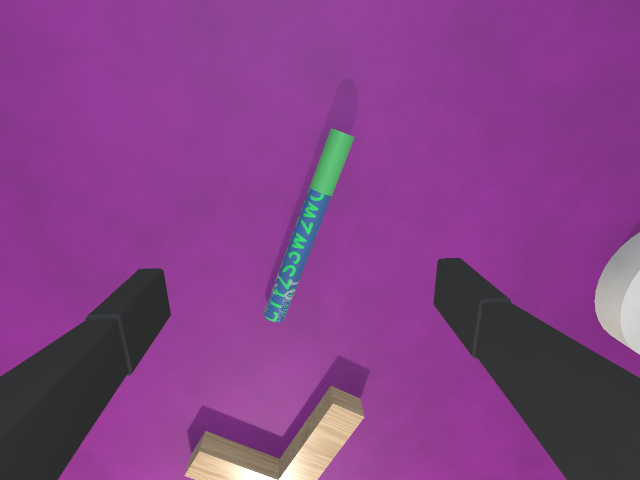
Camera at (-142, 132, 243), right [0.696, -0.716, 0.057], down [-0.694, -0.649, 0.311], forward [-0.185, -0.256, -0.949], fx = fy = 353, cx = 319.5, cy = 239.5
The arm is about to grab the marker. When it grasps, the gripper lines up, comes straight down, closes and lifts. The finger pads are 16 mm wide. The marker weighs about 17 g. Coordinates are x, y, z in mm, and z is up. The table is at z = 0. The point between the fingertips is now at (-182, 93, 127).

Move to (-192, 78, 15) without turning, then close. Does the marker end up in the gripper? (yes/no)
no

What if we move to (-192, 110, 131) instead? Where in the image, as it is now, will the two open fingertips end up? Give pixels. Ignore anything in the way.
(102, 286) and (385, 276)

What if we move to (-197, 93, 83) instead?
(180, 272) and (378, 265)
